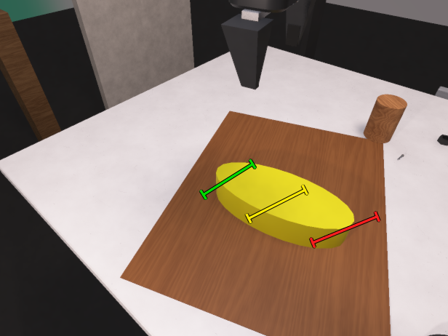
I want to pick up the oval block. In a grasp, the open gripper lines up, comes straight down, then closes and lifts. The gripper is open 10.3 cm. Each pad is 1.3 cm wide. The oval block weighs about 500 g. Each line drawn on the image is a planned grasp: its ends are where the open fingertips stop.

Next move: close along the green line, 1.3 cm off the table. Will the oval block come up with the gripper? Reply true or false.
false
